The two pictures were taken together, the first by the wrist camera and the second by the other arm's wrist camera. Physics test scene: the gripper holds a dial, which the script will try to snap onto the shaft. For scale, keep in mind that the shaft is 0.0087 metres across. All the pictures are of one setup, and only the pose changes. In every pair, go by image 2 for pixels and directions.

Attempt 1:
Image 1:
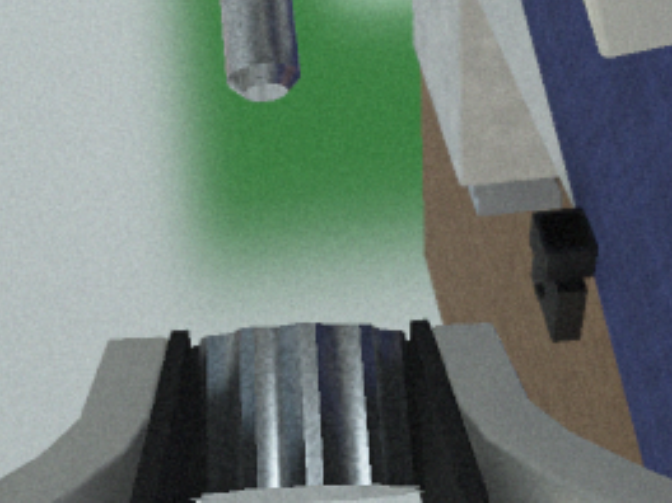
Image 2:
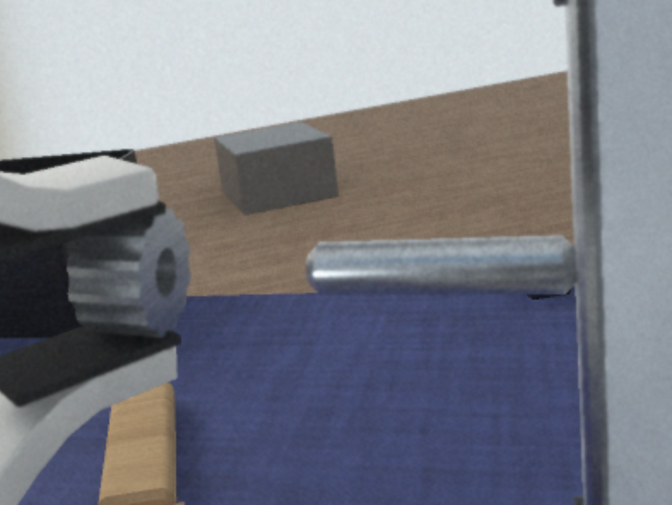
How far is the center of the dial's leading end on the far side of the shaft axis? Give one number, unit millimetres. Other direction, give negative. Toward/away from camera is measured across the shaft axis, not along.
3
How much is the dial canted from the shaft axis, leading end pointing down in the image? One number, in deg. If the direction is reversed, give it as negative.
3
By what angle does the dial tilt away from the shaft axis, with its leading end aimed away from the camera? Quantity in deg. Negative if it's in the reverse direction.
1
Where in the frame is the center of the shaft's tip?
(310, 269)
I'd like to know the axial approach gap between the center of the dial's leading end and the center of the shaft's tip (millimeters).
27 mm

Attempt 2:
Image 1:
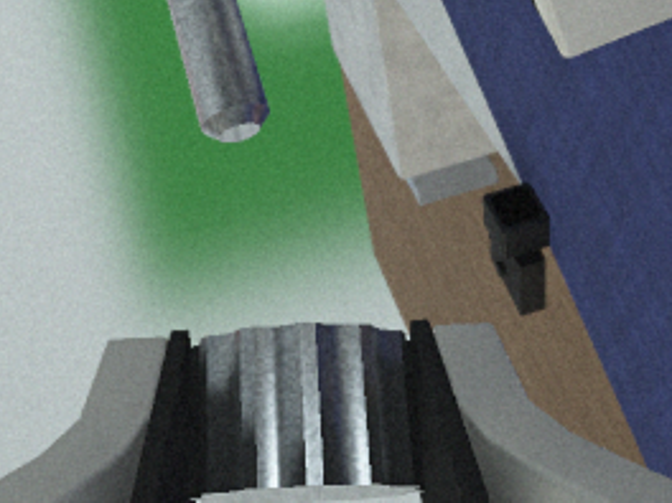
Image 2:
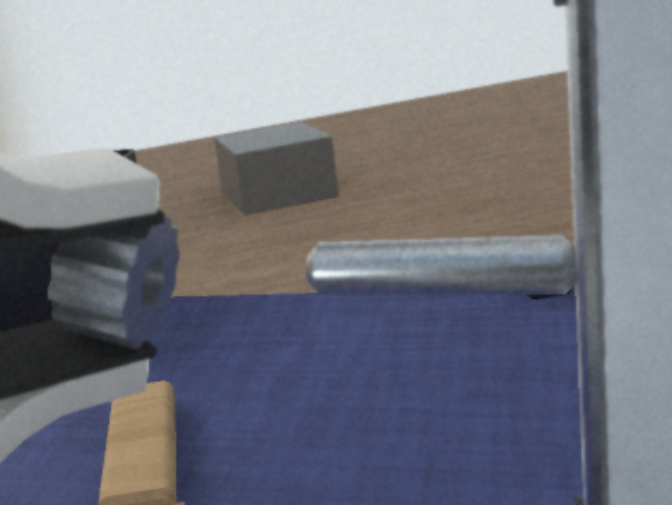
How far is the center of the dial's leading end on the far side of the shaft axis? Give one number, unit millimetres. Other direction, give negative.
-5
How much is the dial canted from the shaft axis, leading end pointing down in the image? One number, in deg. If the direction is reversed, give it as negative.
13
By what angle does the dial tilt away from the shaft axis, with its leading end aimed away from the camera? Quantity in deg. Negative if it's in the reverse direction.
4
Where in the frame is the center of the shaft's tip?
(310, 269)
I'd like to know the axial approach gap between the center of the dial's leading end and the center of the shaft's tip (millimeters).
26 mm
